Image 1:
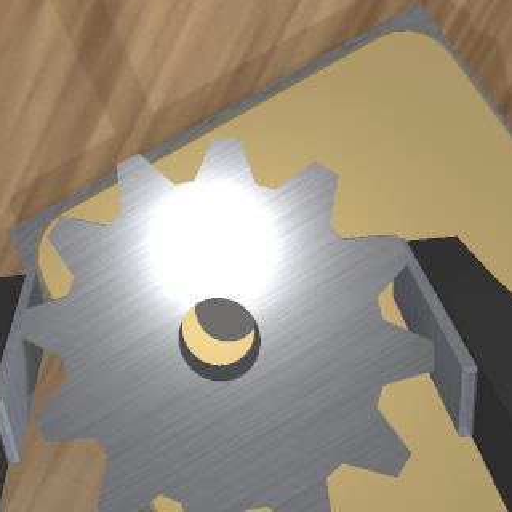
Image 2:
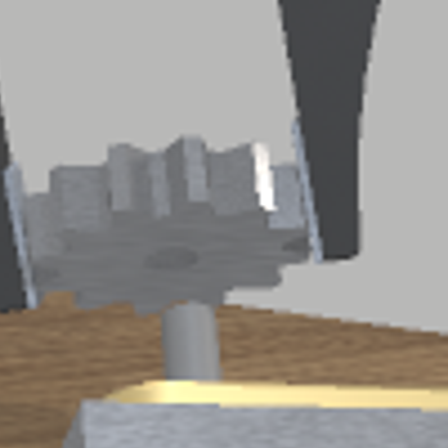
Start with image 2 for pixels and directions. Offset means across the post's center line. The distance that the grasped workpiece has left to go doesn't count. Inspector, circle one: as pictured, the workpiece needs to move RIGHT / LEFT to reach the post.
Right

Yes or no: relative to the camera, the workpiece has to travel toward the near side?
No

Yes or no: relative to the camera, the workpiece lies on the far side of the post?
No

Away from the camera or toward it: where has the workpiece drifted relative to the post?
Toward it

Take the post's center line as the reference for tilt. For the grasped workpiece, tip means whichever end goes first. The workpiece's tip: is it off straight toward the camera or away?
Away, by 5°.

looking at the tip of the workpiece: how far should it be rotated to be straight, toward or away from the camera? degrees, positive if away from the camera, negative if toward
-5°

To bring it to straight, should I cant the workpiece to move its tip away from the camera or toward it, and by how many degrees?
Tip toward the camera, 5°
